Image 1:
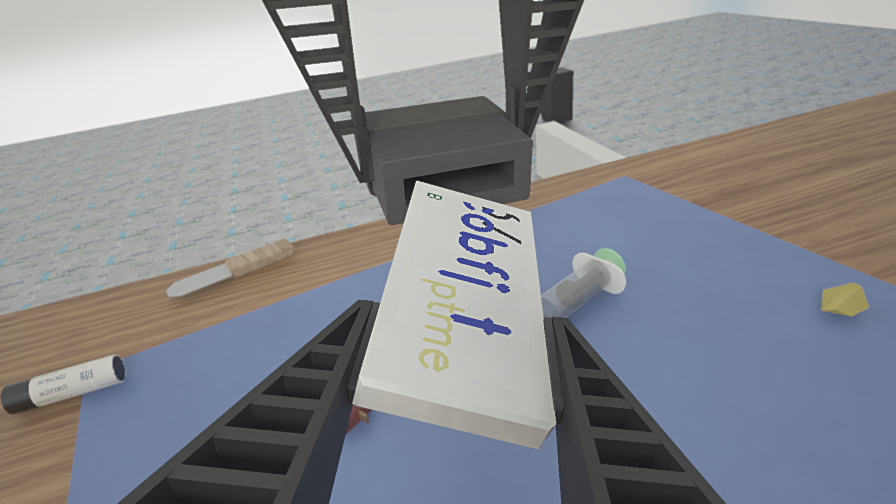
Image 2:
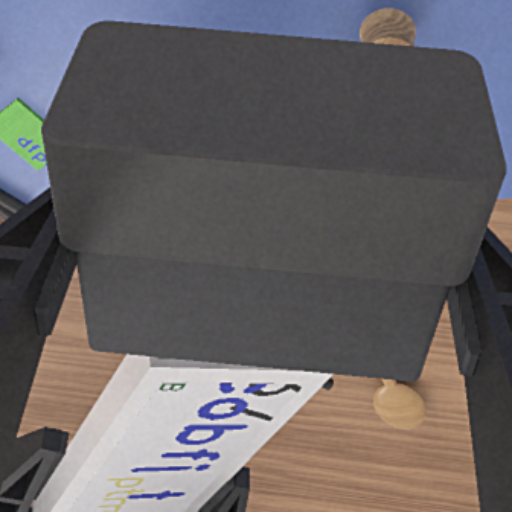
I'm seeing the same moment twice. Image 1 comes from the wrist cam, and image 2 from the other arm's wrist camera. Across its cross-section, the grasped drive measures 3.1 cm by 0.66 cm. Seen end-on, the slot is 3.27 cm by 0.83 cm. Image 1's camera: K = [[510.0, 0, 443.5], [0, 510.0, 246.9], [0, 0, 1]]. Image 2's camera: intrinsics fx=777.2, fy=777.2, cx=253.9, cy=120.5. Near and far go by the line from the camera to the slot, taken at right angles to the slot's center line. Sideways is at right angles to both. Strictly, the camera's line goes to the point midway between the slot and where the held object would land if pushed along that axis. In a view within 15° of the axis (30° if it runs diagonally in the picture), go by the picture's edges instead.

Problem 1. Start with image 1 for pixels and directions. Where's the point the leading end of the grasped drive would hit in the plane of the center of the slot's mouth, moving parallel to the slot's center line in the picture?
[456, 187]
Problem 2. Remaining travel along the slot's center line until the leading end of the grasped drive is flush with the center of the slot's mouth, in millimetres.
11.7 mm
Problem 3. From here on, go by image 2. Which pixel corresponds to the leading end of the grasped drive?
[246, 346]
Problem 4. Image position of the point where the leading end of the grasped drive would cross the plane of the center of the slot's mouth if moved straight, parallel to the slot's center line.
[250, 299]
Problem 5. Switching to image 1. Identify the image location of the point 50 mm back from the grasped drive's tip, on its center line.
[459, 336]
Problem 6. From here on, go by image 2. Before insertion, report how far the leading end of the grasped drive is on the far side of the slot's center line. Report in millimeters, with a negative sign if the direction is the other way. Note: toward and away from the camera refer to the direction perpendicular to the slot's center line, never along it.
1.2
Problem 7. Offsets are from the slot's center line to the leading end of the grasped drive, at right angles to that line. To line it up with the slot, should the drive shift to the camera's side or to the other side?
the camera's side
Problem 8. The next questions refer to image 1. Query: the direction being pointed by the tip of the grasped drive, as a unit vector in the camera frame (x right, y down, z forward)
[0.08, -0.55, 0.83]
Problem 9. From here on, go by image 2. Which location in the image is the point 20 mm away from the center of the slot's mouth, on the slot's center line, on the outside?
[251, 384]
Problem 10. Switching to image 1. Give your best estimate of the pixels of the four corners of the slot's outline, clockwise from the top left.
[403, 178], [514, 159], [513, 186], [405, 205]
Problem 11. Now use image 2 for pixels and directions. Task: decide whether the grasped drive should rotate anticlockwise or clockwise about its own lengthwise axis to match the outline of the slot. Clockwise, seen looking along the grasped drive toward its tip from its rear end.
anticlockwise
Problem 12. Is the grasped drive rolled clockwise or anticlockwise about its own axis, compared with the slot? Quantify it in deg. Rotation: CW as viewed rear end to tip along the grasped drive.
clockwise, 17 degrees
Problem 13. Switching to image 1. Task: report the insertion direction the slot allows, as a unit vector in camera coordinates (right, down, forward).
[-0.29, -0.52, 0.80]
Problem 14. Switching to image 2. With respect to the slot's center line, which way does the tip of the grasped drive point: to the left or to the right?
right
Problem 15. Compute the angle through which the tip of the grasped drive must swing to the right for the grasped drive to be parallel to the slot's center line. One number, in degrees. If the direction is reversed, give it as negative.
-22
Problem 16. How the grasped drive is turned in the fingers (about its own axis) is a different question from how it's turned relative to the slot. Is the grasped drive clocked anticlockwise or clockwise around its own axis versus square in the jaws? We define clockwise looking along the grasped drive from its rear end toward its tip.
clockwise
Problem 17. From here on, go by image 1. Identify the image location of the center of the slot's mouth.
[460, 182]
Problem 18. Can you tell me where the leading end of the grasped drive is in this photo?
[470, 205]
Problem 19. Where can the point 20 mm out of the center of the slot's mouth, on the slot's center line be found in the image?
[486, 215]
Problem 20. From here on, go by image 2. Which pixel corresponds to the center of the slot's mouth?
[258, 306]
